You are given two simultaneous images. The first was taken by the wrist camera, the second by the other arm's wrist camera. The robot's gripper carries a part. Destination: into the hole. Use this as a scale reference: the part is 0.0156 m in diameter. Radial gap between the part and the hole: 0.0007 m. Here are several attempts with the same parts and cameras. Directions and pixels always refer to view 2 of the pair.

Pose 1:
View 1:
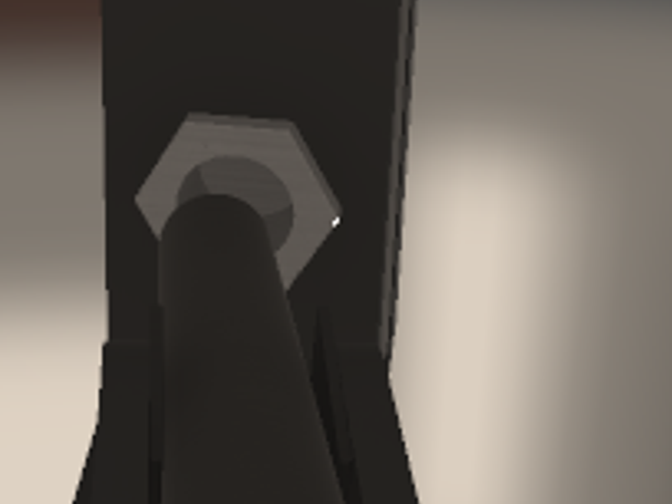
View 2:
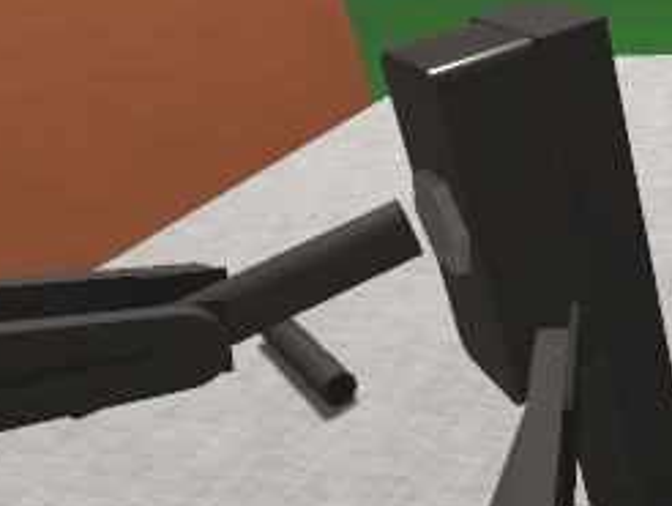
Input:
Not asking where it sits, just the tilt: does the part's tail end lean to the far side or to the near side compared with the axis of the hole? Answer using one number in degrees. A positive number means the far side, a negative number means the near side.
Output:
16.1
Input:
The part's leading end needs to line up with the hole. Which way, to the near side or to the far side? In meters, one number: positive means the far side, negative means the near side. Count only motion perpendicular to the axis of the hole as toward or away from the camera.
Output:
0.003
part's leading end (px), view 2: x=409, y=226

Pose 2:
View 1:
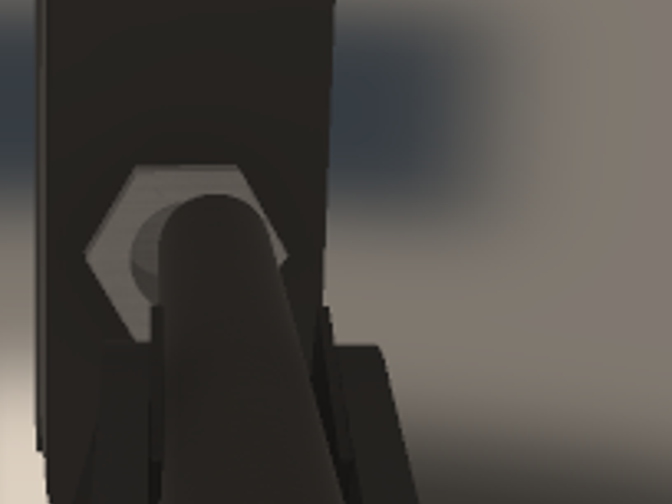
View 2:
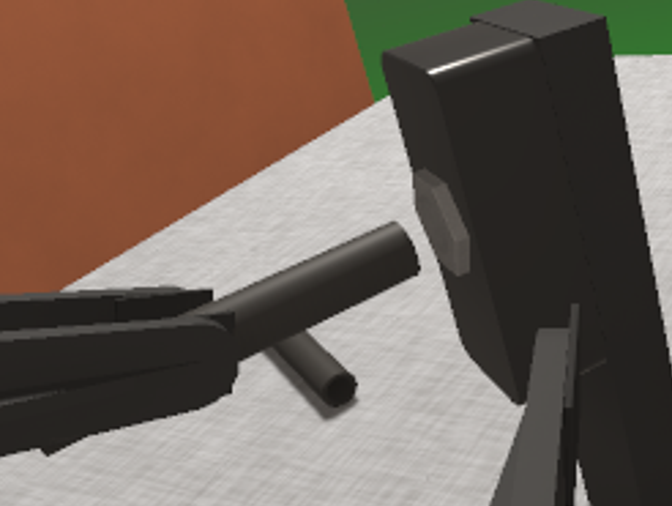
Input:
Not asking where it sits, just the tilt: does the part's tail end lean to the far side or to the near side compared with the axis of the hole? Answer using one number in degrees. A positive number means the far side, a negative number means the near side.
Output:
-5.9
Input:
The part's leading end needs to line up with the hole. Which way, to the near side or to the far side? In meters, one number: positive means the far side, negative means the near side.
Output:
-0.004
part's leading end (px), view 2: x=404, y=248
